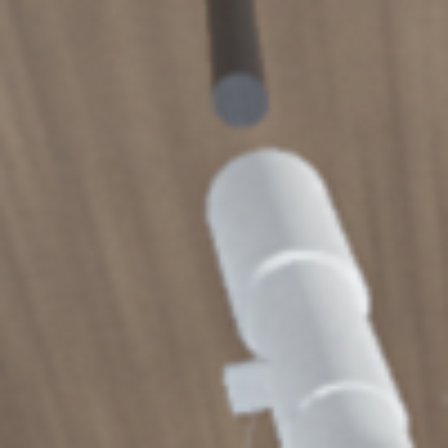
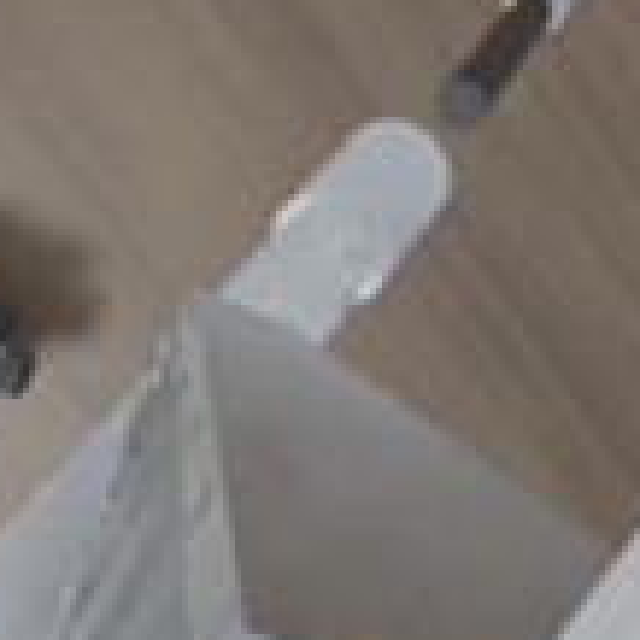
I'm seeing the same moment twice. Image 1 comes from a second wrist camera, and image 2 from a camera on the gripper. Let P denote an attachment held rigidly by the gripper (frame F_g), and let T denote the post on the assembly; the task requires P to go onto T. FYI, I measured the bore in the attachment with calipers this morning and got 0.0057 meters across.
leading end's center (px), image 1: (266, 205)
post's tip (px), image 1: (240, 101)
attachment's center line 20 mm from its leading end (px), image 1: (308, 328)
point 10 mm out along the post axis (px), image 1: (246, 149)
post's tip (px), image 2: (460, 106)
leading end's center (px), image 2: (396, 171)
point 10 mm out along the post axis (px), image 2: (436, 137)
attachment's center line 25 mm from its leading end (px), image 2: (294, 290)
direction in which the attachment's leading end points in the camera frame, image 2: [0.41, -0.43, 0.81]
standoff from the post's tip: 1.97 cm
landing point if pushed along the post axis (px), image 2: (447, 107)
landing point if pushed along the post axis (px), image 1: (254, 105)

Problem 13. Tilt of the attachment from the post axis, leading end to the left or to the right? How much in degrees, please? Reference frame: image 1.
6 deg left

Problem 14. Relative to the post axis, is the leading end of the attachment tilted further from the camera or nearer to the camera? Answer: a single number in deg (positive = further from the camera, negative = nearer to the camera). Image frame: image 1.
1

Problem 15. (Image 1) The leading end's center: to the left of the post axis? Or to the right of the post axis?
right

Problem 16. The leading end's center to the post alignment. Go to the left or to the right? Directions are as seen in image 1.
left

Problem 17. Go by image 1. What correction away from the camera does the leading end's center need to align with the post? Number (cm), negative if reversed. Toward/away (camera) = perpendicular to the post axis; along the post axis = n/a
-0.05
